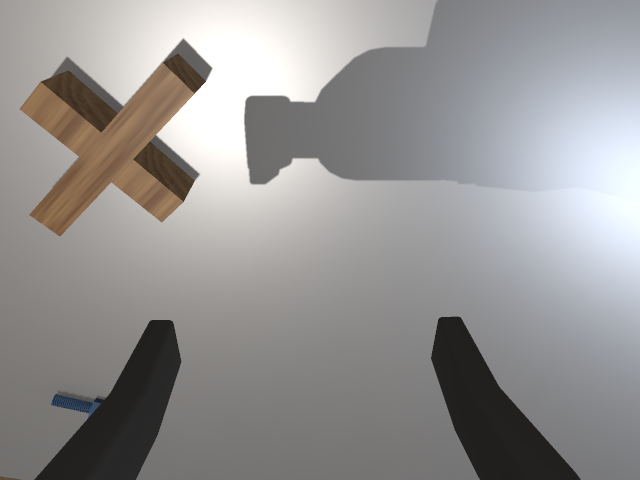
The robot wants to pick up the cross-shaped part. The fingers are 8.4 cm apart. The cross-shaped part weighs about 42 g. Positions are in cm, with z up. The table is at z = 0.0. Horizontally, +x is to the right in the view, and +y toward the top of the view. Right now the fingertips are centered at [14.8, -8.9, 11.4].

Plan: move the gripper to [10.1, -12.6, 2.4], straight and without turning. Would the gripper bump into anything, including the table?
No.

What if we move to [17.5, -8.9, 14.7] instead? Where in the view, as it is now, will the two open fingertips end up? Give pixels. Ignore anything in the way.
[248, 428] and [561, 422]

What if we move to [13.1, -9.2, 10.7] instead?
[133, 334] and [378, 331]
